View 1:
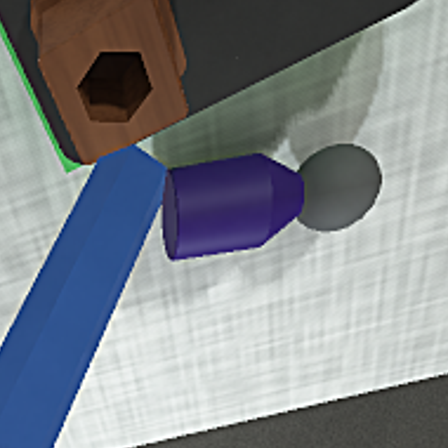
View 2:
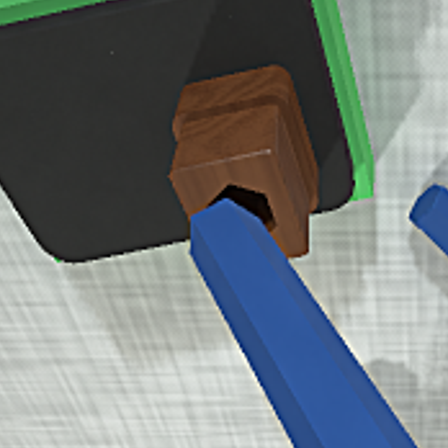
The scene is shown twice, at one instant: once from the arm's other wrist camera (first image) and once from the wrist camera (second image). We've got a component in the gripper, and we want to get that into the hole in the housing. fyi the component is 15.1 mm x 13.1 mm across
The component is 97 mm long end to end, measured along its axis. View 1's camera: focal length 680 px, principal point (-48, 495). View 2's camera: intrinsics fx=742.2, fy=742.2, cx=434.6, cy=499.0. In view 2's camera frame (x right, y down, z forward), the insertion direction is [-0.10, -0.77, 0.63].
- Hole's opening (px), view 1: (114, 88)
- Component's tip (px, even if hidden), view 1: (131, 178)
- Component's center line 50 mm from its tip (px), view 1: (39, 369)
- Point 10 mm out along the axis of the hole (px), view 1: (117, 111)
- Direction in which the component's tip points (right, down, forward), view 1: [0.41, -0.82, 0.40]
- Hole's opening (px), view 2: (242, 216)
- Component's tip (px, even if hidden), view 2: (223, 234)
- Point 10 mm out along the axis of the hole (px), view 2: (239, 241)
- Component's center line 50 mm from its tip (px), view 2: (315, 384)
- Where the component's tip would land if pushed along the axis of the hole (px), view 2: (231, 180)
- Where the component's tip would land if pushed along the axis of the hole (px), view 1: (125, 126)
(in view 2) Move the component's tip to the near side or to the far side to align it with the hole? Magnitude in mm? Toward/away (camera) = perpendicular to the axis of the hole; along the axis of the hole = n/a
Far side, 7.6 mm
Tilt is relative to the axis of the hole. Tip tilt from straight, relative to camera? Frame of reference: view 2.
9° away from the camera.
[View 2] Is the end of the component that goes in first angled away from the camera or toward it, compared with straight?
away
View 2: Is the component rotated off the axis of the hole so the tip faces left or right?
Left
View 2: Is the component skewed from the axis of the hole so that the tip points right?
No
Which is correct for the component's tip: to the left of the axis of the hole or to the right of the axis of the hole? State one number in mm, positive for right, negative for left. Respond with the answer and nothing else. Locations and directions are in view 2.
-3.2
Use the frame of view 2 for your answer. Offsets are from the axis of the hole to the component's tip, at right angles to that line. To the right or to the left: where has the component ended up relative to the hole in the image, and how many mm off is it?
To the left, 3.2 mm
